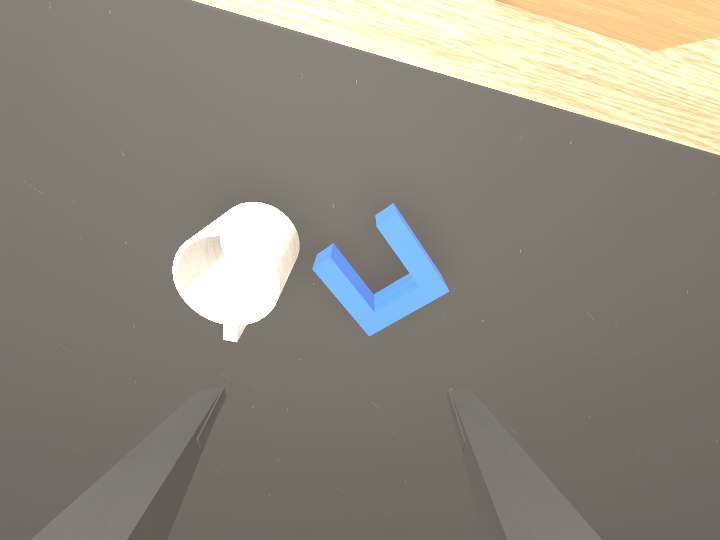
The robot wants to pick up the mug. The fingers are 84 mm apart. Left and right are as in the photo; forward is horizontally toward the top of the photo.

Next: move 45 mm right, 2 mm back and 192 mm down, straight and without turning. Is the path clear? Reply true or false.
true

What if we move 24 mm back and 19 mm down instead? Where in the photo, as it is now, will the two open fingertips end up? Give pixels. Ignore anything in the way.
(250, 399) and (431, 400)

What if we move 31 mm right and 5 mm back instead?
(308, 402) and (526, 404)

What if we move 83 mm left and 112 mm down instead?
(167, 266) and (289, 267)

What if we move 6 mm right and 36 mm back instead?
(255, 454) and (452, 456)
